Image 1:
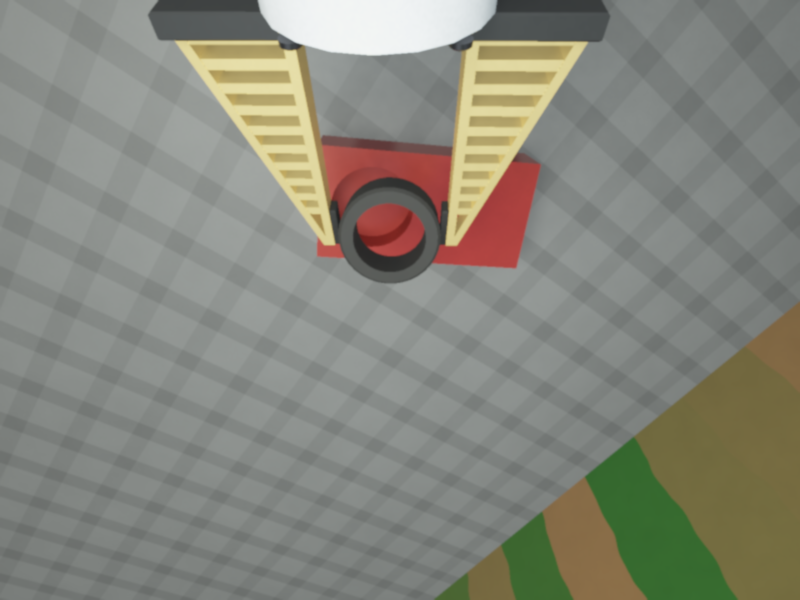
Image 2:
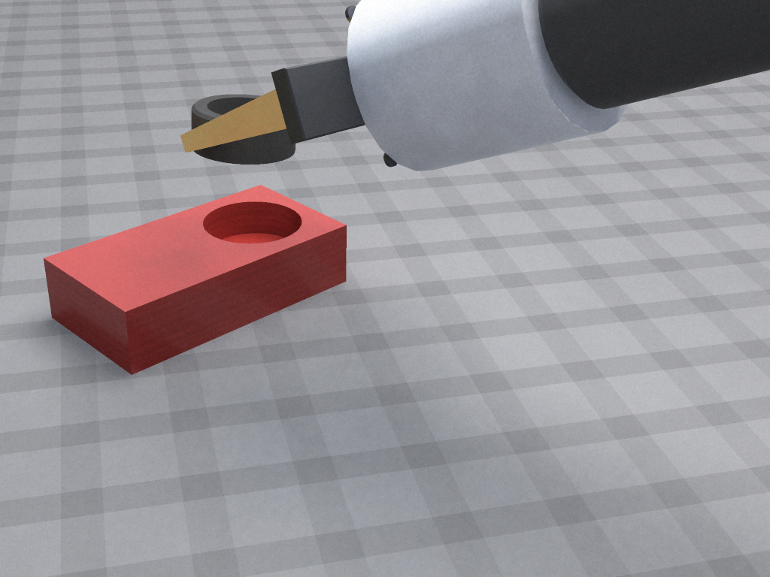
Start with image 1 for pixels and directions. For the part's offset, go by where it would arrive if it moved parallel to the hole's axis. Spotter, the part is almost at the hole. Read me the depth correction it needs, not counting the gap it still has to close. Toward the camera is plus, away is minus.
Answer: -3.3 mm
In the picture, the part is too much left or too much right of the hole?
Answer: Too much right
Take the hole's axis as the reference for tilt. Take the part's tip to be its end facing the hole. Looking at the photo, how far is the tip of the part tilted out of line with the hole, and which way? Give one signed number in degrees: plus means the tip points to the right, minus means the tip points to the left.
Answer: 5.0°
